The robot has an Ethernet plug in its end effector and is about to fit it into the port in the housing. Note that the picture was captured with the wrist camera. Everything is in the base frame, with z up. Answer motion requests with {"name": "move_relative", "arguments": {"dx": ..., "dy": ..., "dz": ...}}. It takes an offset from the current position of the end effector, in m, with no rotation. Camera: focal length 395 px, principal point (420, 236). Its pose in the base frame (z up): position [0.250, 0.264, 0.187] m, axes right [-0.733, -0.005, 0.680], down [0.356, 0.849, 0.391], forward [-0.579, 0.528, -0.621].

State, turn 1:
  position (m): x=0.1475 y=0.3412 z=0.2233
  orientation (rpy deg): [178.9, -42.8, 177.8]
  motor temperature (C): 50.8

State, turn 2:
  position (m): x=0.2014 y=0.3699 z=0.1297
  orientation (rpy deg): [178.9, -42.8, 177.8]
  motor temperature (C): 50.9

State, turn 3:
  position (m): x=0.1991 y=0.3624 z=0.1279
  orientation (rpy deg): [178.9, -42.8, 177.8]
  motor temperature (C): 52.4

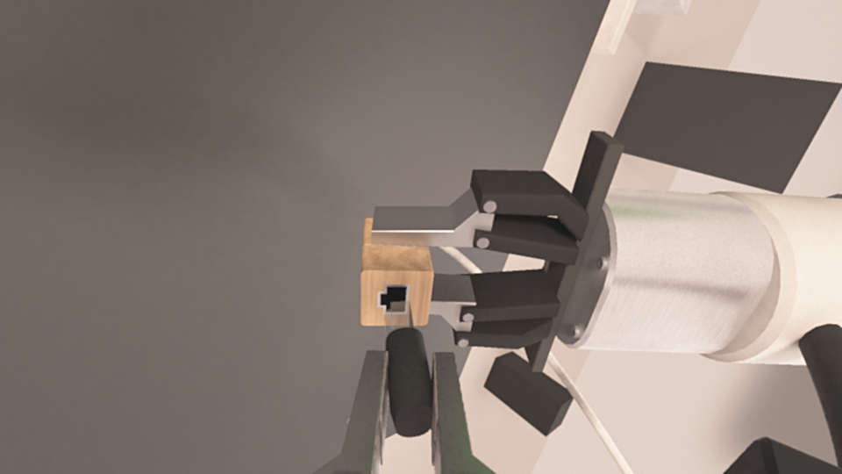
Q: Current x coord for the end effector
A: 0.1991

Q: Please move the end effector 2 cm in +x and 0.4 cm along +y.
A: {"name": "move_relative", "arguments": {"dx": 0.0200, "dy": 0.0040, "dz": 0.0000}}

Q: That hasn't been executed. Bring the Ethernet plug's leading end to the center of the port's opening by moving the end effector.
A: {"name": "move_relative", "arguments": {"dx": -0.0025, "dy": -0.0017, "dz": -0.0051}}
